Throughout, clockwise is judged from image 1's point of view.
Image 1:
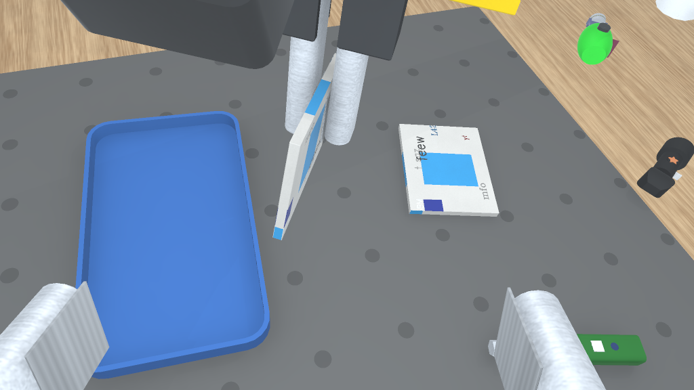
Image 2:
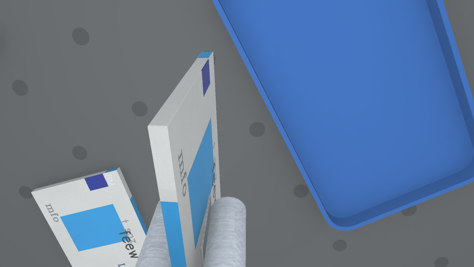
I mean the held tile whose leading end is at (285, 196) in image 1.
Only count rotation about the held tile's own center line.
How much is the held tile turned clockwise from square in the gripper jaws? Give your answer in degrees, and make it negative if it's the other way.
4
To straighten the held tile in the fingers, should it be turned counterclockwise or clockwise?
counterclockwise
